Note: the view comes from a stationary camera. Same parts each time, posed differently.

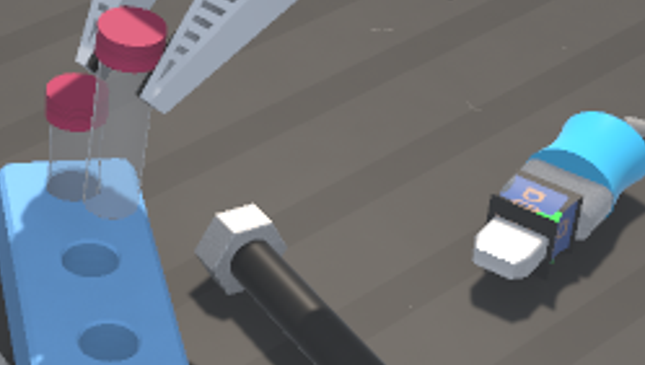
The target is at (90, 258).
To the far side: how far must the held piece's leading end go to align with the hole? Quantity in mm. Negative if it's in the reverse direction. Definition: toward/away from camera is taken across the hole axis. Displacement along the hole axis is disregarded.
2.2

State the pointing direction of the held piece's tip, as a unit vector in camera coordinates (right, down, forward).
[-0.13, 0.82, 0.56]

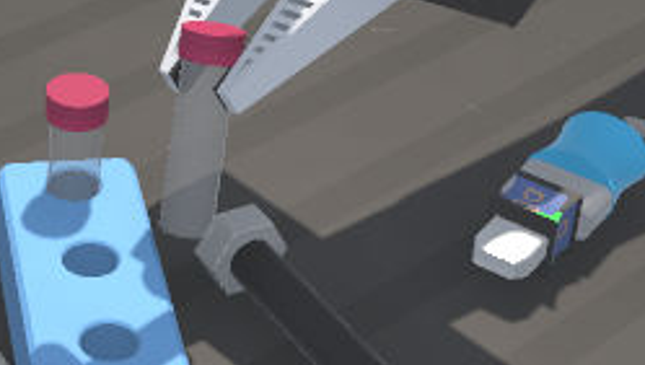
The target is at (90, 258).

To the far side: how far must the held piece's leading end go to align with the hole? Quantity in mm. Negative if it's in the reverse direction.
-11.7

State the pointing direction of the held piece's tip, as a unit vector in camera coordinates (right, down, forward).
[-0.14, 0.97, 0.21]

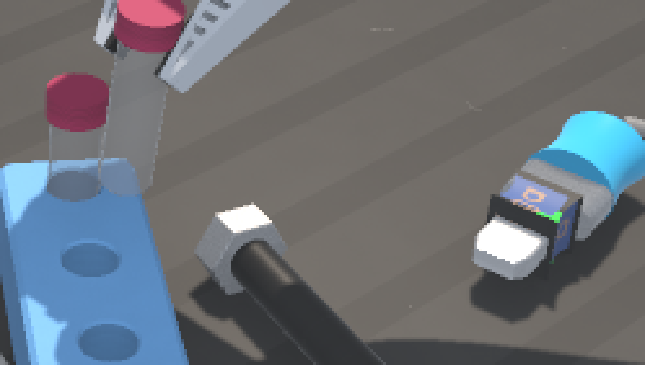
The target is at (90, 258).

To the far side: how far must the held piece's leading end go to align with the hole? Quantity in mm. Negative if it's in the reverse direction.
-12.9

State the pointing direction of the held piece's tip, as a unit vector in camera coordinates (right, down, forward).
[-0.14, 0.81, 0.56]

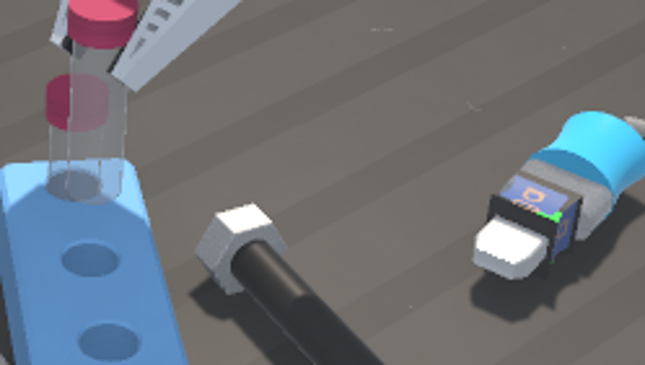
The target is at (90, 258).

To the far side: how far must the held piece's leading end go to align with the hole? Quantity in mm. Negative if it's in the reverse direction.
0.0

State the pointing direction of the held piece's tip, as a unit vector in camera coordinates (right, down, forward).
[-0.07, 0.86, 0.51]

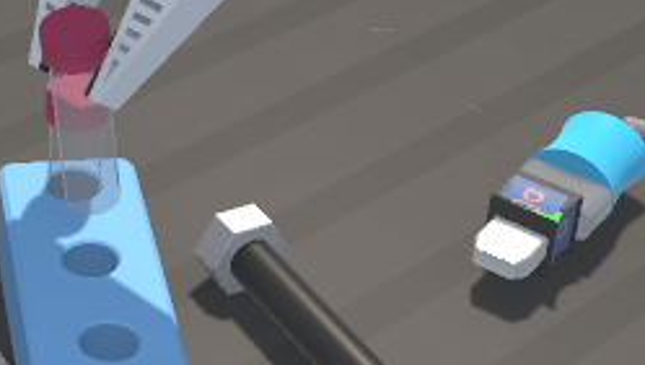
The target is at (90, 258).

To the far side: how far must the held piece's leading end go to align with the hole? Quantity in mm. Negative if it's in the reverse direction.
2.5

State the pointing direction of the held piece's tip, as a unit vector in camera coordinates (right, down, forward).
[0.05, 0.79, 0.61]

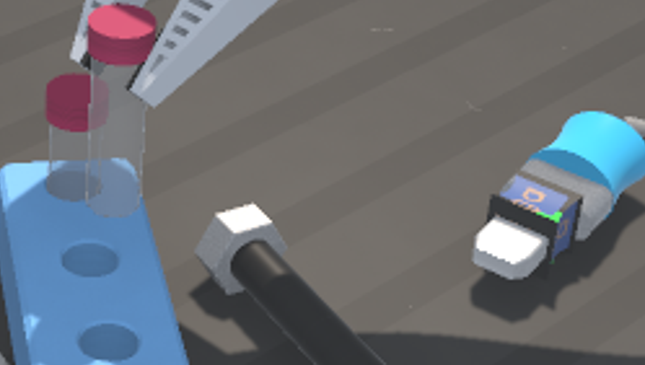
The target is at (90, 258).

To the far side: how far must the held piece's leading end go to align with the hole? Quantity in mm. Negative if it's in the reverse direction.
-7.4

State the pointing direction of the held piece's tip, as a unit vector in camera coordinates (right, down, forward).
[-0.07, 0.86, 0.51]

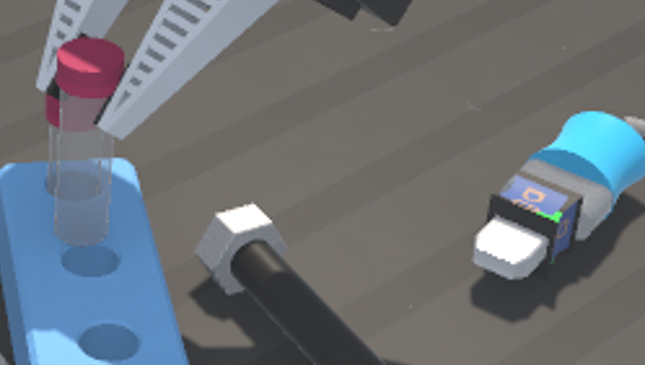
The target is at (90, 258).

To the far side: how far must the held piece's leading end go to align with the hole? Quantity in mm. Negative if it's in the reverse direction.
-13.7

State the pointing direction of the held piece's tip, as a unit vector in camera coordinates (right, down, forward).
[-0.08, 0.86, 0.50]

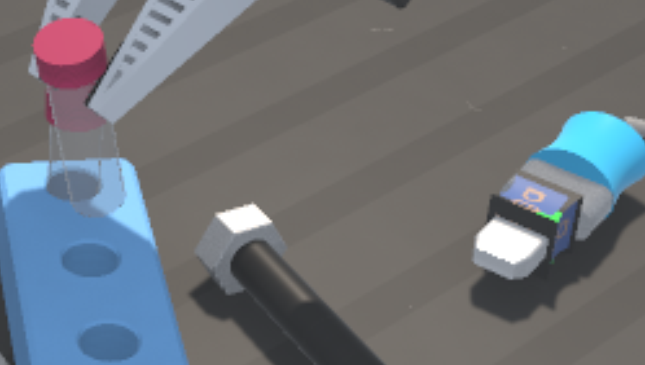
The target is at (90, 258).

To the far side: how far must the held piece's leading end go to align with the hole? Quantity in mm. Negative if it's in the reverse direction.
-1.5

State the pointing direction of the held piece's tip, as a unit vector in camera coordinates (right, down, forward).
[0.09, 0.74, 0.67]
